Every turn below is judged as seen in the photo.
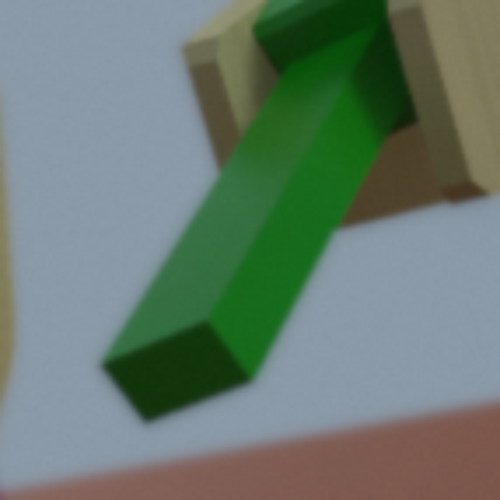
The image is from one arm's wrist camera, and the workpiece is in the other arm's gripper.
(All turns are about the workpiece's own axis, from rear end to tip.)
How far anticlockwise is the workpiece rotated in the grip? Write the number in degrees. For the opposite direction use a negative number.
11
